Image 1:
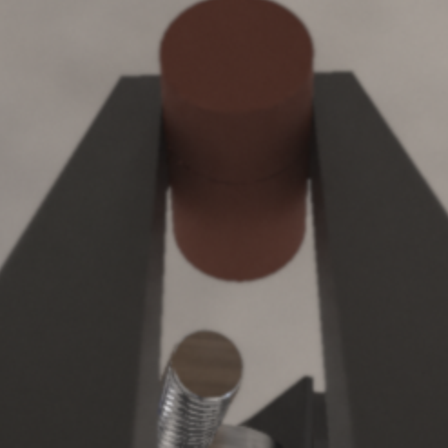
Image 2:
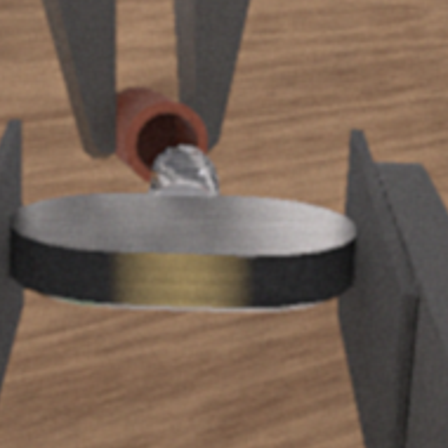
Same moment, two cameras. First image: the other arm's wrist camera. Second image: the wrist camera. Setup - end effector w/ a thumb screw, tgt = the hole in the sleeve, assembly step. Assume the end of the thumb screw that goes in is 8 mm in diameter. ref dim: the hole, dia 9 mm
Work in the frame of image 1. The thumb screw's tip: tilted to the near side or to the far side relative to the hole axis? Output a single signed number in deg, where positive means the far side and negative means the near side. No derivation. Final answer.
-3
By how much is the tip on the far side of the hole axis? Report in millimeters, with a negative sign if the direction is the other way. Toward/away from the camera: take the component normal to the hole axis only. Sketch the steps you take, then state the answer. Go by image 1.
Image 1: tip at (208, 363), hole at (239, 224)
Image 2: tip at (184, 178), hole at (167, 144)
Let g be the gap along the axis, d the offset away from image 1's camera, and s the offset to the right in image 1
s ≈ -3.4 mm
In image 1 it looks 13.8 mm out along the axis: 0.54 g - 0.84 d - 0.02 s = 13.8
In image 2 it looks 3.9 mm out along the axis: 0.25 g + 0.51 d + 0.82 s = 3.9
Solving: g = 26.0 mm, d = 0.4 mm
Answer: 0.4
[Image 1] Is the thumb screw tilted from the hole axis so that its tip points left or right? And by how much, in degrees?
right, 13°
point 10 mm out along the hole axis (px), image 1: (240, 284)
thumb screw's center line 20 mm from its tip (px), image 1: (172, 441)
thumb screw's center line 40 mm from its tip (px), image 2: (181, 276)
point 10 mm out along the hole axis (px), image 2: (182, 155)
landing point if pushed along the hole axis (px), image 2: (143, 147)
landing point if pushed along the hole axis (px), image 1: (200, 221)
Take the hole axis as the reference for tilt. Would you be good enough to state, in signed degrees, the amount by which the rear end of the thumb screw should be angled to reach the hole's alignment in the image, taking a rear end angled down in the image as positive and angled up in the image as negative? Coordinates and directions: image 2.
-2°
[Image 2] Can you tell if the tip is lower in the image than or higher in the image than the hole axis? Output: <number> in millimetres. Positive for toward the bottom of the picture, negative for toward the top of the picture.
0.3
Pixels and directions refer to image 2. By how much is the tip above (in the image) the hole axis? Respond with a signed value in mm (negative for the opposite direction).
-0.3
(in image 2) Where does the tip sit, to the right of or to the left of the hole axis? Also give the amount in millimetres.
left, 3.5 mm
